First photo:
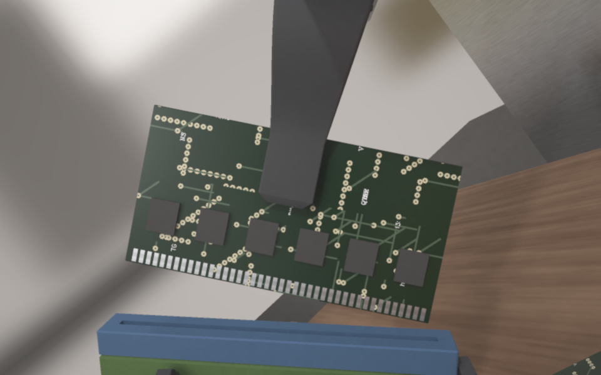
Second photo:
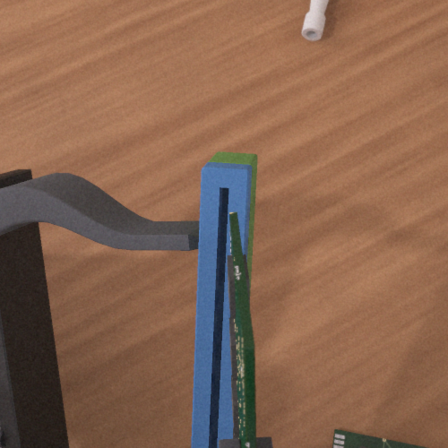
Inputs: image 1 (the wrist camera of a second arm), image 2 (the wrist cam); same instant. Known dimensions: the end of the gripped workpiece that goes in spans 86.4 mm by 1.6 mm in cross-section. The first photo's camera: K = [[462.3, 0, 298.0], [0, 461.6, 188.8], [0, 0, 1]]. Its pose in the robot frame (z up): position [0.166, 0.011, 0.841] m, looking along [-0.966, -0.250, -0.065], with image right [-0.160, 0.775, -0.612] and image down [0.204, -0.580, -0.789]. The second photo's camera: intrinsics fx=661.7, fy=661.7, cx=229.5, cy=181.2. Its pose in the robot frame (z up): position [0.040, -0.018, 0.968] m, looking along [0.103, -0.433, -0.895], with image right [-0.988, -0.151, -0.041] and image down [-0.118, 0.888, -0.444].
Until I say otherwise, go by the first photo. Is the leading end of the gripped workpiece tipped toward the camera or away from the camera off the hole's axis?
Toward
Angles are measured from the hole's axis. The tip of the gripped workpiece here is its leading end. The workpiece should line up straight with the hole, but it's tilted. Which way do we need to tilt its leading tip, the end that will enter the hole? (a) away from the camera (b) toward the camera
a
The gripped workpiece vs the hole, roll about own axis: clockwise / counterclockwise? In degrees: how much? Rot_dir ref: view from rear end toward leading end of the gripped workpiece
Counterclockwise, 4°
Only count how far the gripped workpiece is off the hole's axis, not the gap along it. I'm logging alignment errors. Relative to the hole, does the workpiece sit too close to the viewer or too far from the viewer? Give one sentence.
It sits too far from the viewer.
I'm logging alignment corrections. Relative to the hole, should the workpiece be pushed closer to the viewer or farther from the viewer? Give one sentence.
It should be pushed closer to the viewer.
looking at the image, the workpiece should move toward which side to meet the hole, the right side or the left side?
the left side
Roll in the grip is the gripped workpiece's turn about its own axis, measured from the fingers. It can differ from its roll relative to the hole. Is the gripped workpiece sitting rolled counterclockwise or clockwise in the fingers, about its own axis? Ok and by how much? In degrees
0°
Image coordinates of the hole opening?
(273, 330)
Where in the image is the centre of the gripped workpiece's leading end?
(275, 291)
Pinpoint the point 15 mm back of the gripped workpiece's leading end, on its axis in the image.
(286, 239)
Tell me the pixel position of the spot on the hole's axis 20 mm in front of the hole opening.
(271, 260)
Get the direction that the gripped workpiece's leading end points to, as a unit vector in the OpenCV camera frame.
[-0.20, 0.98, 0.05]
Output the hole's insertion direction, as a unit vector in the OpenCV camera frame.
[0.00, 0.98, 0.21]
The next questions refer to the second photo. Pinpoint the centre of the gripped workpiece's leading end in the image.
(238, 384)
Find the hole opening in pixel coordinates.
(216, 364)
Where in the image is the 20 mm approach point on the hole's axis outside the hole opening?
(202, 408)
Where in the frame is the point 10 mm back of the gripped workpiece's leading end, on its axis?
(240, 415)
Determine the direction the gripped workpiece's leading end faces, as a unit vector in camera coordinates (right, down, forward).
[-0.05, -0.38, 0.92]
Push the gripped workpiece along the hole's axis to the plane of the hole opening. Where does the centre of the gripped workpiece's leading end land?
(242, 366)
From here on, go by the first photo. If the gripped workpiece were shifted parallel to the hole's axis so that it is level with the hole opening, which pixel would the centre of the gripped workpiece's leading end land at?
(276, 319)
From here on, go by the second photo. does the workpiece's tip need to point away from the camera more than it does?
yes
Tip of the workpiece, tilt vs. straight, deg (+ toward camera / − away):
8°
